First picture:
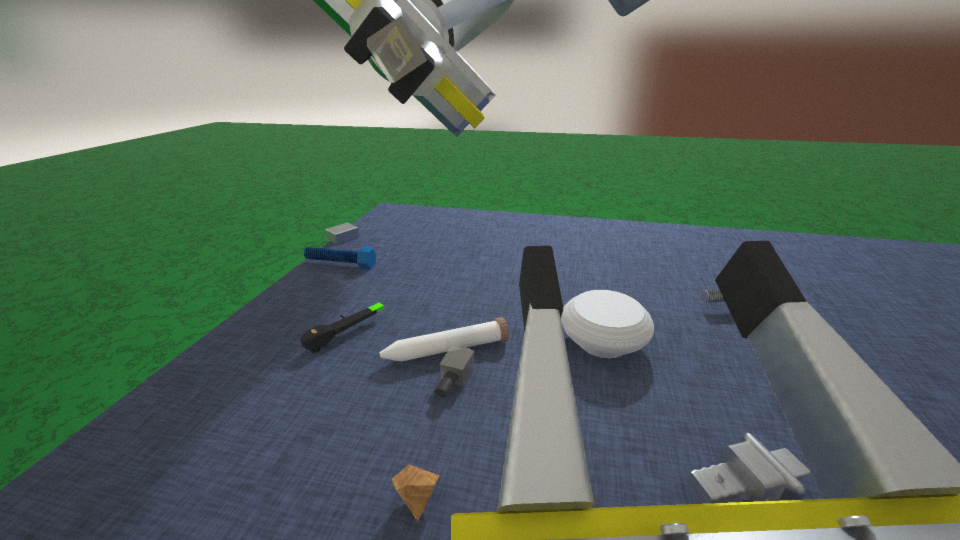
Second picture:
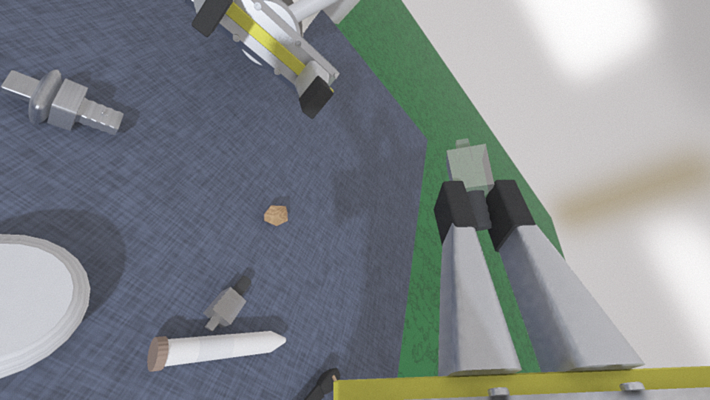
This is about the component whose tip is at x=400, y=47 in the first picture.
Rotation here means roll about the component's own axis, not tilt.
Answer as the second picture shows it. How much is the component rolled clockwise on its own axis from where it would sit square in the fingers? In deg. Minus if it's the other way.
-15.6
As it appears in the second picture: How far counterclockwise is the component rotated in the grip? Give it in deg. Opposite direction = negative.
15.6
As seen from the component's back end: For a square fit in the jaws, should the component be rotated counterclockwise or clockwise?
clockwise
